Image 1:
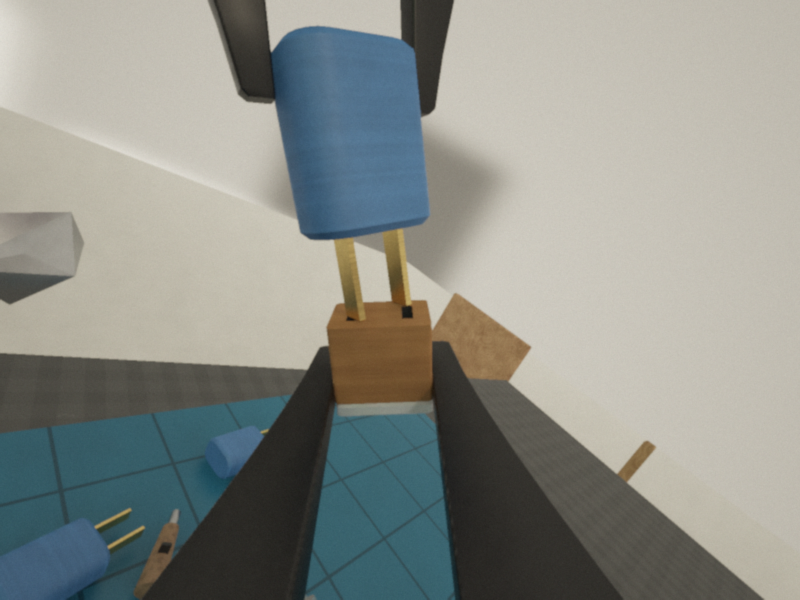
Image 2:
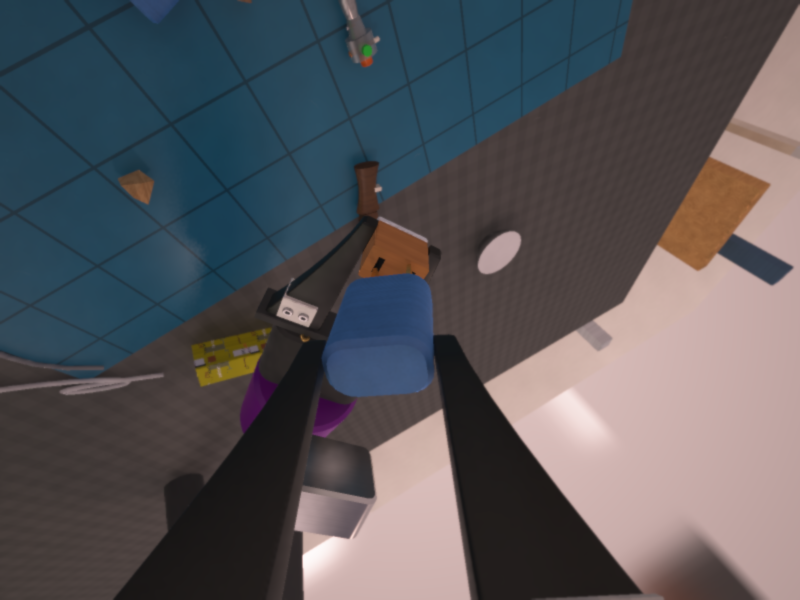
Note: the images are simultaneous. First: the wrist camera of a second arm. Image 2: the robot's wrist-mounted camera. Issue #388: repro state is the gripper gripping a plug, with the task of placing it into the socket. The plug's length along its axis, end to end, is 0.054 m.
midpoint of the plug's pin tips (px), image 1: [379, 311]
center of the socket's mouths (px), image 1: [380, 313]
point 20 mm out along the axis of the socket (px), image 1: [374, 227]
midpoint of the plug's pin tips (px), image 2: [393, 273]
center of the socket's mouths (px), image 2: [393, 272]
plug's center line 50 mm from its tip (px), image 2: [378, 362]
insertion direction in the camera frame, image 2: [0.03, -0.62, 0.78]
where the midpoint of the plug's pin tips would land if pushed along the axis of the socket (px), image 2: [393, 272]
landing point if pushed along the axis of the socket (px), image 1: [379, 313]
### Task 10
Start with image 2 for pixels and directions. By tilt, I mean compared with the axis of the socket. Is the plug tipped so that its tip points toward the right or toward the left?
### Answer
Its tip points toward the right.
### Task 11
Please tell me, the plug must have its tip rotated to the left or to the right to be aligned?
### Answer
To the left.
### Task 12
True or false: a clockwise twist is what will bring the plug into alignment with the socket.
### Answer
True
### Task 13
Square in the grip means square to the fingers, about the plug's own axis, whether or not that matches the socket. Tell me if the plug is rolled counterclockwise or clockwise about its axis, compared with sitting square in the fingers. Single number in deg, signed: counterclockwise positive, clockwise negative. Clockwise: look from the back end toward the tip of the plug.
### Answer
7
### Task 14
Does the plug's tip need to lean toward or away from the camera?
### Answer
It needs to lean toward the camera.
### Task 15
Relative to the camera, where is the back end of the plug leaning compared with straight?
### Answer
Toward the camera
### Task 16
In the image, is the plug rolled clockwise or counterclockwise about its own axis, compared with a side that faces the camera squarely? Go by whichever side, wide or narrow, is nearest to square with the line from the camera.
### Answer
counterclockwise
